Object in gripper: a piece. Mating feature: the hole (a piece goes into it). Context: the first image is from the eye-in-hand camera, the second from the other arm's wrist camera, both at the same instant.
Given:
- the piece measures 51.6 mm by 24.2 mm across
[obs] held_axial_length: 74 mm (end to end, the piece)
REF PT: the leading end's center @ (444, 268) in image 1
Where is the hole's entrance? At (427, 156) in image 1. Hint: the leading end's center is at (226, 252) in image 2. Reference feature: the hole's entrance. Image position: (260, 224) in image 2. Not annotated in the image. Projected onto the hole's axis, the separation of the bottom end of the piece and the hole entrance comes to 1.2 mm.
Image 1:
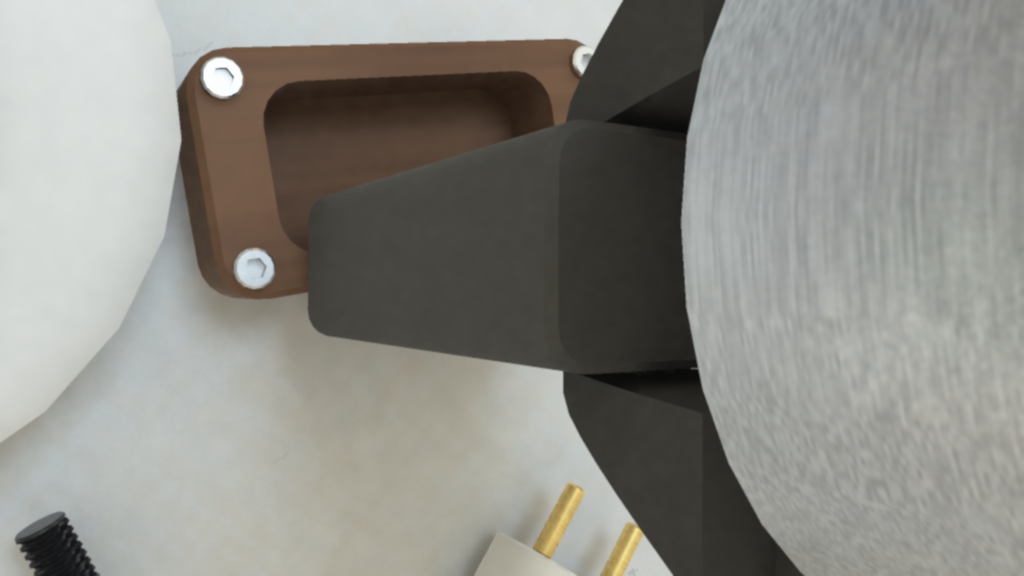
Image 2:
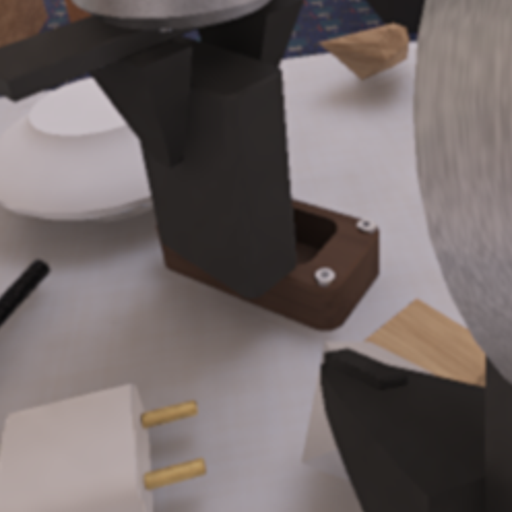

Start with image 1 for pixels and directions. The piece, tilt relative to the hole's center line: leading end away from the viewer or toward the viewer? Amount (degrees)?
Toward, 1.7 deg
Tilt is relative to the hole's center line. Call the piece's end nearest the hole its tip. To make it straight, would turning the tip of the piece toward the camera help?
No
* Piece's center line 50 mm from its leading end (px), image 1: (611, 259)
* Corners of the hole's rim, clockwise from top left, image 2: (178, 225), (225, 186), (344, 222), (303, 270)
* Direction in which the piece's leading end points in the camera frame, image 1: [-0.51, 0.01, 0.86]
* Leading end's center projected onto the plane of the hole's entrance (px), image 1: (442, 268)
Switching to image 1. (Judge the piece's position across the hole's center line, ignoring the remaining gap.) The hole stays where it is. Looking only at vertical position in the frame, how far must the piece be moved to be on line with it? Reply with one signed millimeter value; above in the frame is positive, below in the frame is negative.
+21 mm
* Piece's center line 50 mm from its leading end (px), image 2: (208, 132)
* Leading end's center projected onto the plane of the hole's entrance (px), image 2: (226, 255)
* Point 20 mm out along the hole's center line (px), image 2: (254, 180)
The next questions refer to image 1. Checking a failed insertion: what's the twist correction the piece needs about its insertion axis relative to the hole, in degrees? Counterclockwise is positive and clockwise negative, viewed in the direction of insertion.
10.0°
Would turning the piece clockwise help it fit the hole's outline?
No.
